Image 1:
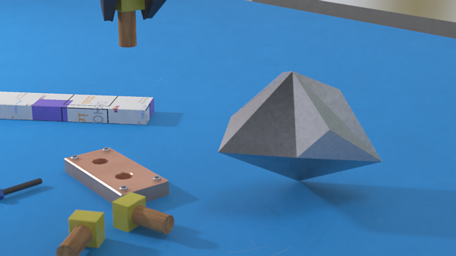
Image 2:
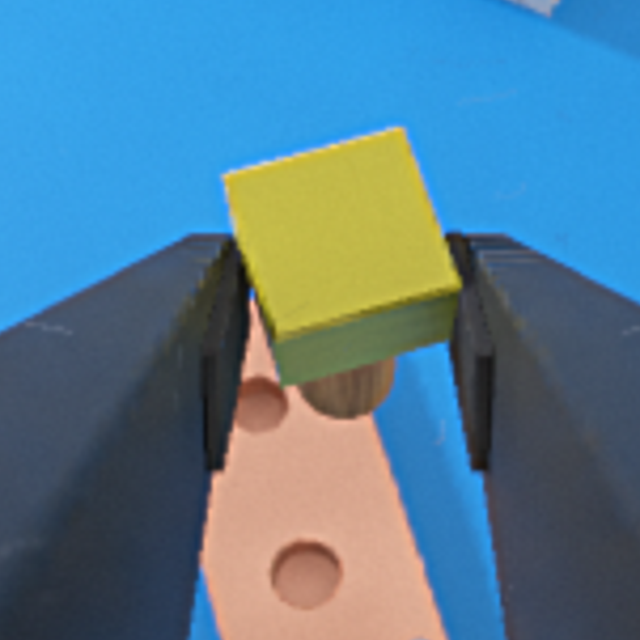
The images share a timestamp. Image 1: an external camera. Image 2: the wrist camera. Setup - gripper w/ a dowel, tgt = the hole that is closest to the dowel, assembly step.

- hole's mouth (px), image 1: x=123, y=175
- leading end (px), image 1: x=127, y=45
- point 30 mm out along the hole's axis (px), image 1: x=121, y=133
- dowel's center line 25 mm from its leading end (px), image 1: x=126, y=5
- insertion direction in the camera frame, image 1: [-0.01, 0.94, 0.33]
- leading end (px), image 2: x=344, y=371
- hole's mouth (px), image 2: x=307, y=572
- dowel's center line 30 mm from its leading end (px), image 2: x=341, y=254
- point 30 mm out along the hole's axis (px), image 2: x=301, y=524
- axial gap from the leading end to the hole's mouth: 87.2 mm
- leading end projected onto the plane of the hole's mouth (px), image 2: x=345, y=564
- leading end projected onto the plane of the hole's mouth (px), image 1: x=132, y=173

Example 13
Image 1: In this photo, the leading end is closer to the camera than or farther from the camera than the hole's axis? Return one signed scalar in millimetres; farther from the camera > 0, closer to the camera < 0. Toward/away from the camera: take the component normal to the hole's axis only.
+2.8

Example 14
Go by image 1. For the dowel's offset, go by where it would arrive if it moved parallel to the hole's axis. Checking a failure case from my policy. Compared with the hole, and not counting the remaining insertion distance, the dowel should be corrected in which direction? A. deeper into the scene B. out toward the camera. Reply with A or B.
B

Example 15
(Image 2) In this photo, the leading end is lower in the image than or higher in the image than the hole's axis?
higher
